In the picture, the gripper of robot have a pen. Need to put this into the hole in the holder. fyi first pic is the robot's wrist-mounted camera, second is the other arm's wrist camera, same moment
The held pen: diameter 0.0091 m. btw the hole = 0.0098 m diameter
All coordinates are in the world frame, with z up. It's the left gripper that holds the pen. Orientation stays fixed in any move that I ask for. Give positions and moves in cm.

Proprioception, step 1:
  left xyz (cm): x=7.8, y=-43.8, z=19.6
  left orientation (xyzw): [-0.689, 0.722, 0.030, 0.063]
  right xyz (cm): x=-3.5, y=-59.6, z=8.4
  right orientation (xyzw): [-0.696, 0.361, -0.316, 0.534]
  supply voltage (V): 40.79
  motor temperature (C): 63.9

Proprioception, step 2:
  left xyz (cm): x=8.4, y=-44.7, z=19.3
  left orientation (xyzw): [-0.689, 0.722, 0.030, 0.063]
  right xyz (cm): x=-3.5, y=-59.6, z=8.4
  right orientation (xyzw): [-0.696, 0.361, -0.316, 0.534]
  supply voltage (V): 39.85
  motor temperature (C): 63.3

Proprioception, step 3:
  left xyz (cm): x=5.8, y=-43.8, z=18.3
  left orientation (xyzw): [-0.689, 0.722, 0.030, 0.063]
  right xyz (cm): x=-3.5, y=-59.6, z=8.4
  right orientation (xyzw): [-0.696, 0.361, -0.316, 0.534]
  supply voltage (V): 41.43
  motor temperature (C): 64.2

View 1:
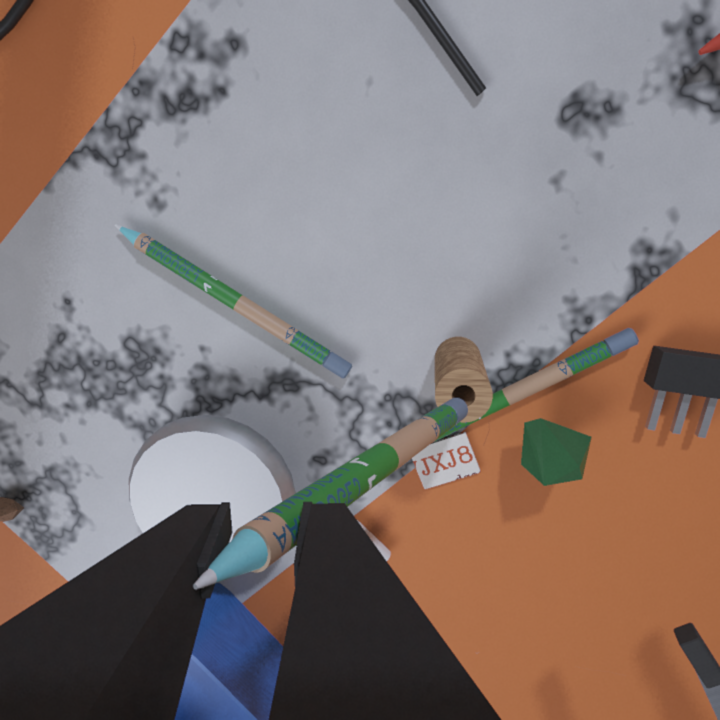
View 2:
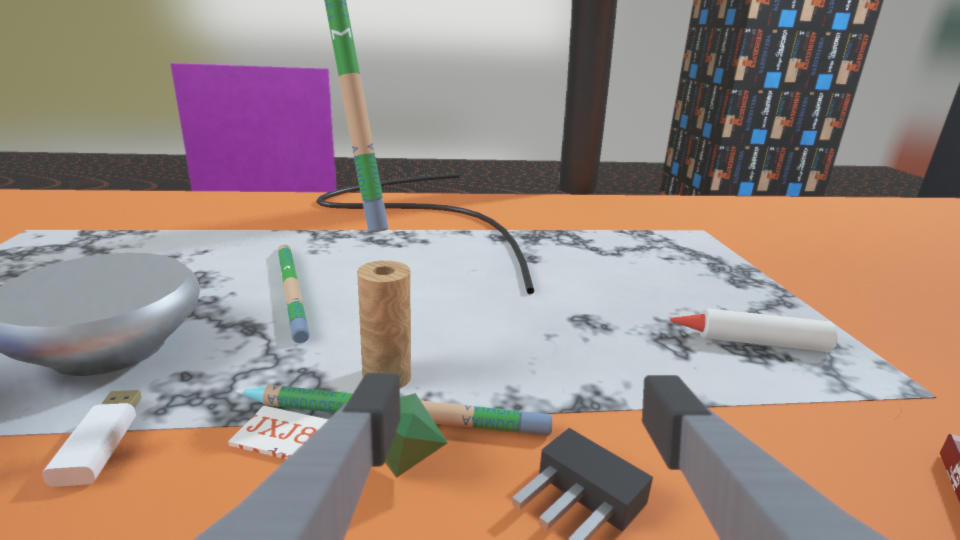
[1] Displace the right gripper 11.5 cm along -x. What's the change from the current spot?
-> x=-11.5, y=0.0, z=0.0
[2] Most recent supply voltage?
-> 41.43 V
